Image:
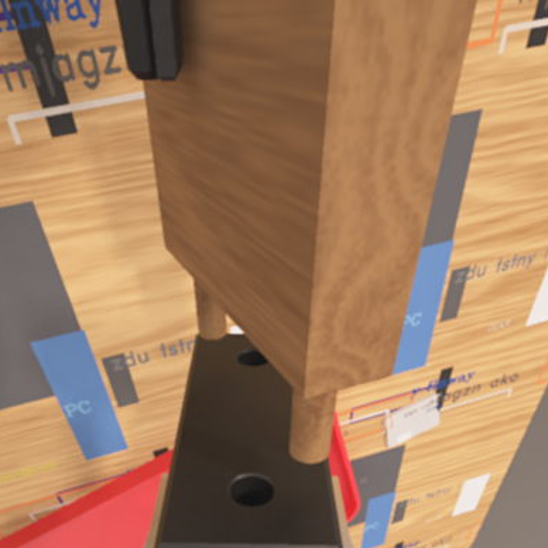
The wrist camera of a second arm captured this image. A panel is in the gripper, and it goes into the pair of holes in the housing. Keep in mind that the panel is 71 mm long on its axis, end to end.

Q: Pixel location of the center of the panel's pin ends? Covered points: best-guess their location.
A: (253, 384)
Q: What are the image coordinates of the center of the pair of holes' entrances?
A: (252, 412)
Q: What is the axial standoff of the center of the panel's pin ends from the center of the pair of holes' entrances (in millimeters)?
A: 6
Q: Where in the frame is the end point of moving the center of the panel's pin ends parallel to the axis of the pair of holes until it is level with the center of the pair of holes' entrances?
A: (252, 413)
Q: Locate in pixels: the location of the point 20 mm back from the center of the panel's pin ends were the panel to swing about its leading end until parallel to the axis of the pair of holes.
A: (255, 268)
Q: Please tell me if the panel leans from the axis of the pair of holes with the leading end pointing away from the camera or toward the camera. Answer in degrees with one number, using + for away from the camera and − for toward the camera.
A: 1
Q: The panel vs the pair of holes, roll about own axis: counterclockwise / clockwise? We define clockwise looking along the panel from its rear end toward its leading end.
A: Counterclockwise
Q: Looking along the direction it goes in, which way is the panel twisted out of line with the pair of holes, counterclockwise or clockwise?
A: It's twisted 24° counterclockwise out of line.
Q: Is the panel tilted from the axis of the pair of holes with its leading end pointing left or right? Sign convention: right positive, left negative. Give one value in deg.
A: 2
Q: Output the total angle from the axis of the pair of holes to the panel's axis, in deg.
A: 2
